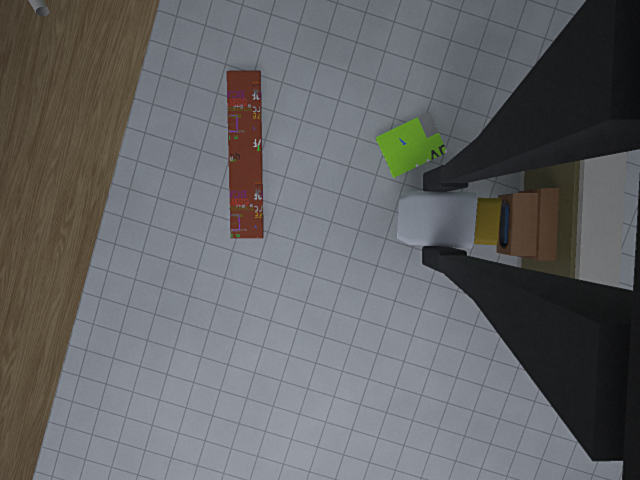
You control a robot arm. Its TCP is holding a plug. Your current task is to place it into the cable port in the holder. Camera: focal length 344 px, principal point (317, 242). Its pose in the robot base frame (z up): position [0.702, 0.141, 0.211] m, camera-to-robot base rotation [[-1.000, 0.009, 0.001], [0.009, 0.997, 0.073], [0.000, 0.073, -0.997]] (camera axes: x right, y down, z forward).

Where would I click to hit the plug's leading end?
(498, 221)
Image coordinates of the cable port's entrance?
(504, 224)
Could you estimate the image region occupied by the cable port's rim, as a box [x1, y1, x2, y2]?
[499, 201, 509, 247]
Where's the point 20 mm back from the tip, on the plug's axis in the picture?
(453, 219)
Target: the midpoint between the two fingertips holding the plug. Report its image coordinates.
(434, 219)
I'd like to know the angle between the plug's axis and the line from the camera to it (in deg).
80
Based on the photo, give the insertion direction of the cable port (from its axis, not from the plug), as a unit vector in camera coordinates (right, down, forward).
[1.00, -0.01, 0.00]
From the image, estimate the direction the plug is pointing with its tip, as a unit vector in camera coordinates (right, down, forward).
[0.95, 0.07, -0.30]
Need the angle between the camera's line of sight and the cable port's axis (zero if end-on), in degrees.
62
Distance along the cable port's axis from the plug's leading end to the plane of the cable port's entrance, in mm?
5 mm
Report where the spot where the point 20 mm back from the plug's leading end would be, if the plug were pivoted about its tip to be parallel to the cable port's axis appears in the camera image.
(456, 222)
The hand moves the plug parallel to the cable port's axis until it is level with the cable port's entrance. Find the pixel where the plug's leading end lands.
(508, 221)
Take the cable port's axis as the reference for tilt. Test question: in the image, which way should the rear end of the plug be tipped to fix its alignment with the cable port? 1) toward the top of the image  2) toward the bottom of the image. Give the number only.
2
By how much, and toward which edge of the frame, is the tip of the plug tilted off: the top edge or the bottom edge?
4° toward the bottom edge
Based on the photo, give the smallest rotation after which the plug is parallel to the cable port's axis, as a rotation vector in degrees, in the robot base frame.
[0, -18, 3]
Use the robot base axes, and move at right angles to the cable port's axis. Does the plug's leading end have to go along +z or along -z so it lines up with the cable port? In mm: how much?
3 mm -z
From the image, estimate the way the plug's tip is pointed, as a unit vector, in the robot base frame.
[-0.95, 0.06, 0.30]
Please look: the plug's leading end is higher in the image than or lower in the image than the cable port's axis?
higher
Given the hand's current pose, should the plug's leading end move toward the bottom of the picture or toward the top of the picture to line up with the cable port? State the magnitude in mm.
1 mm down
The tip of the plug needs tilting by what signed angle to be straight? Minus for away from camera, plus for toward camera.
-18°
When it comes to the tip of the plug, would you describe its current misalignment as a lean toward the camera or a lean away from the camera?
Toward
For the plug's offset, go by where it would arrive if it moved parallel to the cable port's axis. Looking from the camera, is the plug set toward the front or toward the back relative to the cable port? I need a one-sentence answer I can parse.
It is set toward the front.
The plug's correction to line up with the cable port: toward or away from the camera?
Away
